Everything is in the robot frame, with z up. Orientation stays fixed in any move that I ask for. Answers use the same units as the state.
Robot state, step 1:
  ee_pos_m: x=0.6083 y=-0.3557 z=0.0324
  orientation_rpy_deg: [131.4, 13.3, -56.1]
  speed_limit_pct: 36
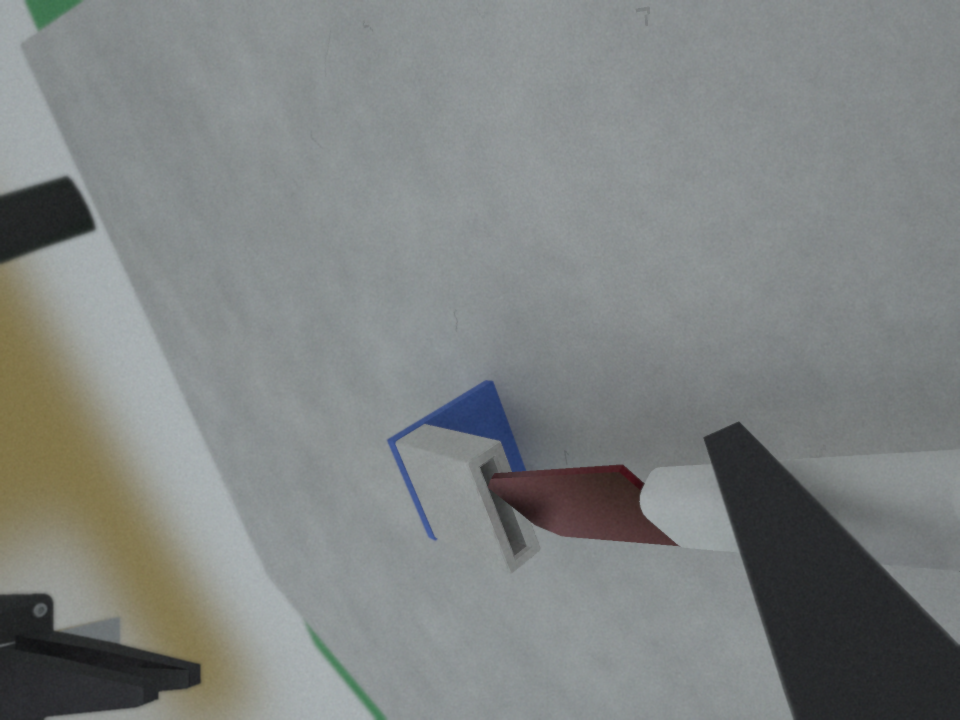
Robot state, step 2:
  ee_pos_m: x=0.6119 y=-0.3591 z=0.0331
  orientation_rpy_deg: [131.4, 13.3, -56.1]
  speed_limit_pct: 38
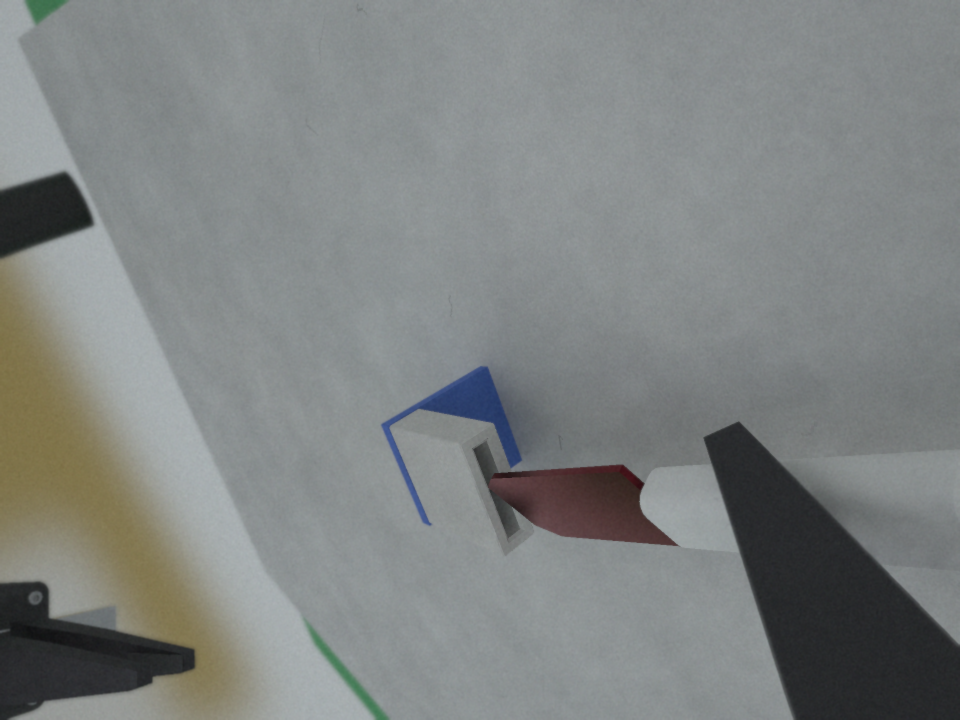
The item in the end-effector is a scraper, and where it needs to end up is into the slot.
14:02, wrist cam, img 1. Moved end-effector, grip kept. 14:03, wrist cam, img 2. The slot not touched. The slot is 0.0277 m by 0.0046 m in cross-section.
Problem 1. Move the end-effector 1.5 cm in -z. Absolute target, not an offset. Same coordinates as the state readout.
x=0.6119 y=-0.3591 z=0.0181
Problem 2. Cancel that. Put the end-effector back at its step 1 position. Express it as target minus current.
x=-0.0036 y=0.0034 z=-0.0007
